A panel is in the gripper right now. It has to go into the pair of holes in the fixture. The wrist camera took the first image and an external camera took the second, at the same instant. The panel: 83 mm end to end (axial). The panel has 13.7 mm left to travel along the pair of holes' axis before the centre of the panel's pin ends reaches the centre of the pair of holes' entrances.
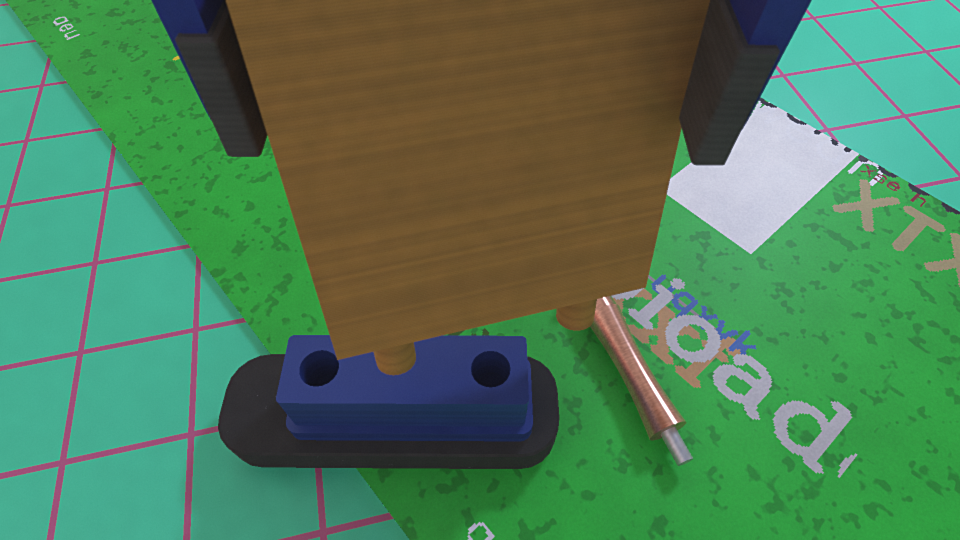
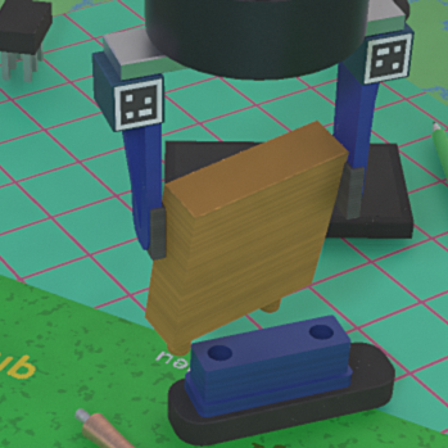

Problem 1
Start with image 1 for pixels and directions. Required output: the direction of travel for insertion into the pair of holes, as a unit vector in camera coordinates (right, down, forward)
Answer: [0.01, 0.56, 0.83]
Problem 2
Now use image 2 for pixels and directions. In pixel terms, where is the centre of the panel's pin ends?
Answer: [223, 326]
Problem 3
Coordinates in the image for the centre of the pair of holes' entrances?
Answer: [271, 342]
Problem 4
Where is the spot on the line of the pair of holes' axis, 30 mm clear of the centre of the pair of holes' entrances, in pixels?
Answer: [275, 279]
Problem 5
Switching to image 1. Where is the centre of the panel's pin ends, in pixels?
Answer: [488, 338]
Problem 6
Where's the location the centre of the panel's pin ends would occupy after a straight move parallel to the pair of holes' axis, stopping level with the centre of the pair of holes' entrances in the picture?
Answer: [488, 364]
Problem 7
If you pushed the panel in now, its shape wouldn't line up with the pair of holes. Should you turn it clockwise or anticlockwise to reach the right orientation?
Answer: Turn it clockwise.
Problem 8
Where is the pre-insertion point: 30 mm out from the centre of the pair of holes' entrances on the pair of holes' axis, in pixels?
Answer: [387, 306]
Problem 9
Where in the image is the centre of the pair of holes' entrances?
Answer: [404, 368]
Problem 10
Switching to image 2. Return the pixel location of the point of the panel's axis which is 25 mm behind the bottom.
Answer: [233, 282]
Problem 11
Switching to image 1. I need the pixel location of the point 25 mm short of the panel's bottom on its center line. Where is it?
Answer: [485, 257]
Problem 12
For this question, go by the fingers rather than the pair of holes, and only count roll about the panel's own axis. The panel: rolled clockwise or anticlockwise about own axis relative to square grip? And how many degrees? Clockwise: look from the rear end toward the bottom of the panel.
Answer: 16.3° anticlockwise
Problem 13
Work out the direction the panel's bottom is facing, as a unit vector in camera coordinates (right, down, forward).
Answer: [0.03, 0.73, 0.68]
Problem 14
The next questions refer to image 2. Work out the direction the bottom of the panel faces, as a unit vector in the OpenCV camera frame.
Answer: [-0.11, 0.57, 0.82]
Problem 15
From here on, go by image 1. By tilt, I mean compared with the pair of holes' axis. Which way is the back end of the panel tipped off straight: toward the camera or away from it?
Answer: The back end is tipped away from the camera.
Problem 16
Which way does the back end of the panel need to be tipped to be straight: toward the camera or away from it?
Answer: The back end needs to be tipped toward the camera.
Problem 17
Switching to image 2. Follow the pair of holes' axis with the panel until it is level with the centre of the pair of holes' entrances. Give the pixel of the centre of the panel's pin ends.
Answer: [222, 354]
